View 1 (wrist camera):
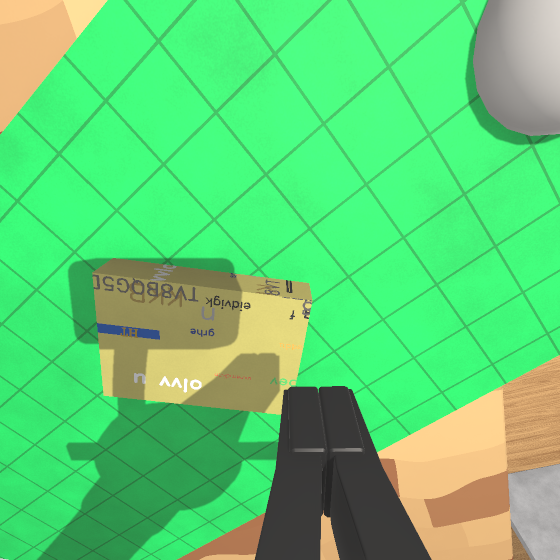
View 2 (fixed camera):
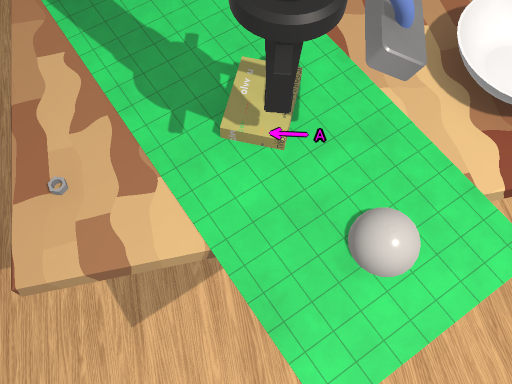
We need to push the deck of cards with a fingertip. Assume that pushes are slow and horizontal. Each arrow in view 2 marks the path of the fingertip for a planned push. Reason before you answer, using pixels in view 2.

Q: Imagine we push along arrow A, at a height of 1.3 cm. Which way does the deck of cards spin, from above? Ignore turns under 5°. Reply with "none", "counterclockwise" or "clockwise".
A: Center of mass: (262, 102)
Path: (306, 134) to (271, 133)
Looking along the push, its line passes 4.1 cm left of the center of mass.
Pushing on the left turns it clockwise.
Answer: clockwise
